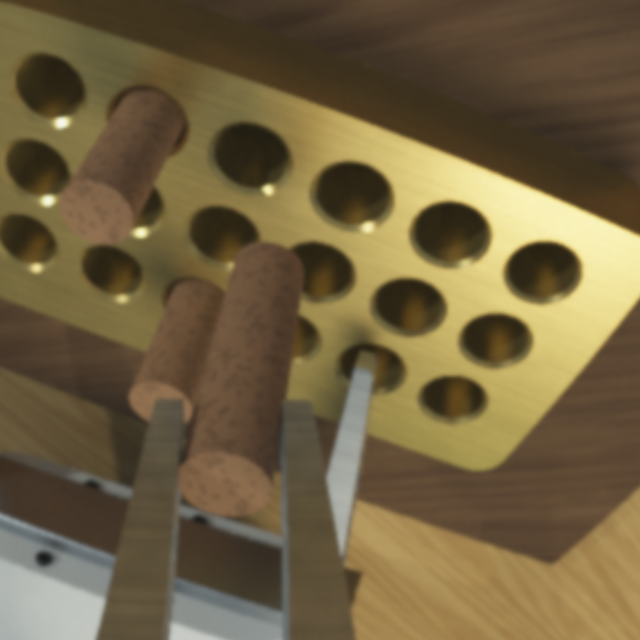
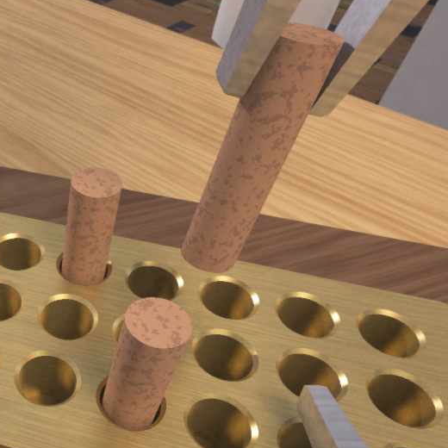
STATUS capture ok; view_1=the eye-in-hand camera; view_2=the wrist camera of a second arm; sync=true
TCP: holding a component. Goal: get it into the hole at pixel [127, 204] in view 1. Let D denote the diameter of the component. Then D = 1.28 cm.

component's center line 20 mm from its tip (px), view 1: [253, 344]
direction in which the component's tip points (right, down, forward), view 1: [0.25, -0.58, 0.78]
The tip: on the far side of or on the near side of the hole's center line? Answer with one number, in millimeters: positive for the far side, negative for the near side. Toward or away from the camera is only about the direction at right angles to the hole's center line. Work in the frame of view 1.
-14.5
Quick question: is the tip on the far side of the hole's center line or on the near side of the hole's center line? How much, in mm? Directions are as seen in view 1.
14.5 mm to the near side
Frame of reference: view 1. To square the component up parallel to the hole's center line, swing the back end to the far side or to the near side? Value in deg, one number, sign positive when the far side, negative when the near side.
6
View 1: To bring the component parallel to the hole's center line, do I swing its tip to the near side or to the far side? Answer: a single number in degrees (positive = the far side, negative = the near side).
-6
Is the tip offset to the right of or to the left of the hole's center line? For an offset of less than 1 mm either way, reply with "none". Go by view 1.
right
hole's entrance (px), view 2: [67, 316]
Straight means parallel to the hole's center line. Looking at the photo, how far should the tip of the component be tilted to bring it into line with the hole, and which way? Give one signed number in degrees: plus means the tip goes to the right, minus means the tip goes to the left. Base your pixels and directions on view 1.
2°
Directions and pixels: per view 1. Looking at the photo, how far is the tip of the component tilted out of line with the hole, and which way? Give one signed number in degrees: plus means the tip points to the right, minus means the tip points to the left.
-2°
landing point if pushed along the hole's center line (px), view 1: [286, 208]
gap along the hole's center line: 19.5 mm
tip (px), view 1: [268, 272]
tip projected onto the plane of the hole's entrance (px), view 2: [186, 308]
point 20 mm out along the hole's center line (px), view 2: [74, 263]
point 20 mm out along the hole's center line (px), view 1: [94, 265]
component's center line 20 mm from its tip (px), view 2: [239, 183]
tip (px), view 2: [207, 256]
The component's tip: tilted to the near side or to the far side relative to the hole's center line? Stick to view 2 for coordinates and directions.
near side
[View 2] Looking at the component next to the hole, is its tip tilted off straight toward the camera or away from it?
Its tip is tilted off toward the camera.
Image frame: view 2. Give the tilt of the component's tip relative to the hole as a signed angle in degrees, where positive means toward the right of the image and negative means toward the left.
-2°
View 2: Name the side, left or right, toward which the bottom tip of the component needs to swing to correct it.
right
